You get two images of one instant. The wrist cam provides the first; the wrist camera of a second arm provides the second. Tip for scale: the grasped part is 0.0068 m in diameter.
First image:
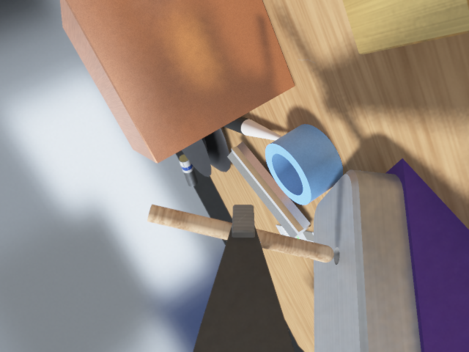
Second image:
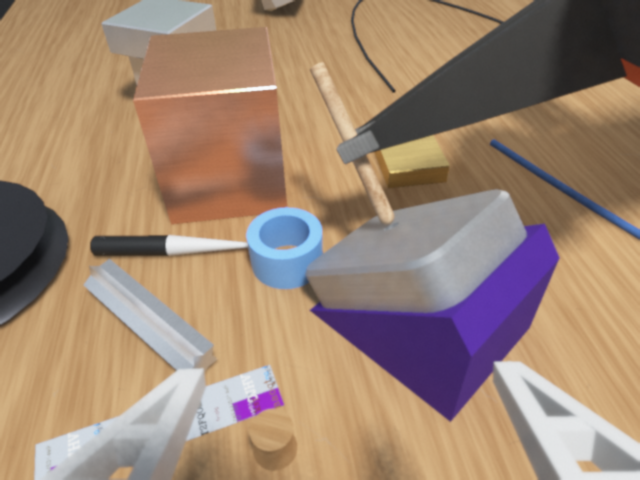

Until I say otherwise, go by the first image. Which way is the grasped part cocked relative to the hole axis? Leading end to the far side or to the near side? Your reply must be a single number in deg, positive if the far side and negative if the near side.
6
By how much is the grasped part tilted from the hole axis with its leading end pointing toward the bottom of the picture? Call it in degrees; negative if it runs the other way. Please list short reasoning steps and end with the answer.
Leading end at [333, 255]
50 mm back along its center line: [211, 227]
If it were straight, that would be at [208, 243]
The difference has a component of 16.2 px toward the top of the picture
At about 2.6 px/mm, that's 16.2 / 2.6 = 6.2 mm
Its tail end leans asin(6.2 / 50) = 7° that way, so its leading end points toward the bottom of the picture
Final answer: 7
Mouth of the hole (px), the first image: [336, 255]
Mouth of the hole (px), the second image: [391, 226]
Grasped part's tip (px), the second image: [389, 223]
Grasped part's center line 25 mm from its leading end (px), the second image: [365, 171]
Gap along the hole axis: 1.5 mm
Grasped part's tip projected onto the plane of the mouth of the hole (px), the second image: [391, 226]
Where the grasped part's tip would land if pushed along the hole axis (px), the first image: [336, 255]
